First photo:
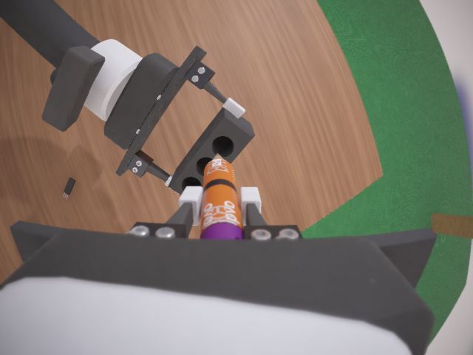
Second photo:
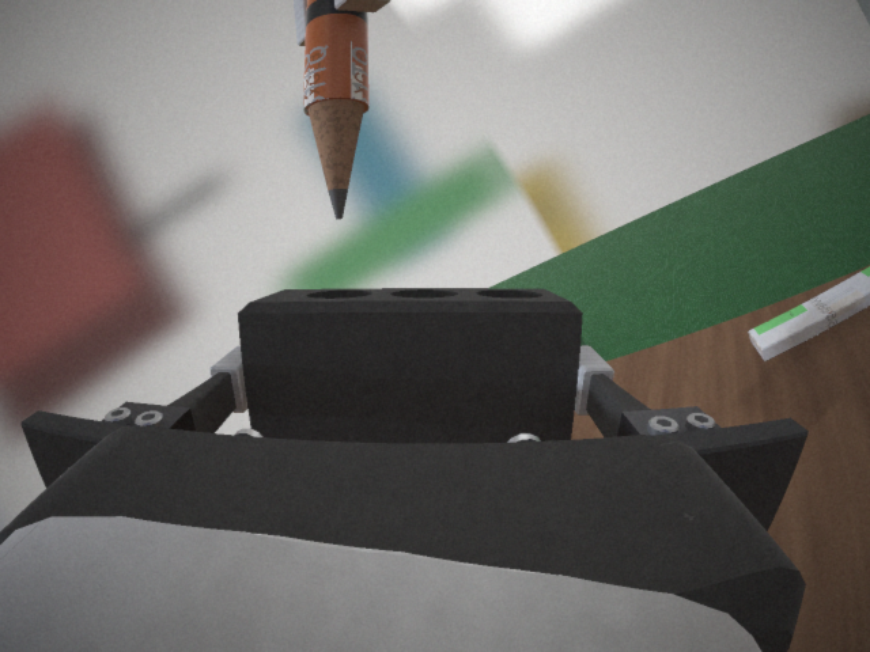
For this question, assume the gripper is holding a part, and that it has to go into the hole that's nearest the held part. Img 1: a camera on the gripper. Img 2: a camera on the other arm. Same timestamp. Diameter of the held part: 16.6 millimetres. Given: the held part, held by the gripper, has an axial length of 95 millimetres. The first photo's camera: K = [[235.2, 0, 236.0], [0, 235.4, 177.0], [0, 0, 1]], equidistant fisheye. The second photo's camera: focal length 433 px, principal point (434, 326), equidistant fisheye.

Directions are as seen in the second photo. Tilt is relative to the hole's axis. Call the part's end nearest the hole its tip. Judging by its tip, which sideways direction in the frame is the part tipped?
Right

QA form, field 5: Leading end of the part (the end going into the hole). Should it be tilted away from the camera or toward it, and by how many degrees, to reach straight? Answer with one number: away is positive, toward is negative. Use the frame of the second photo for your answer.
3°

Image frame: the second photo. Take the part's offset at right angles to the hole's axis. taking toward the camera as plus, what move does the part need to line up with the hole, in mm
-3 mm

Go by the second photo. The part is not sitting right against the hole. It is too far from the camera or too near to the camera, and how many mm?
Too near to the camera, by 3 mm.
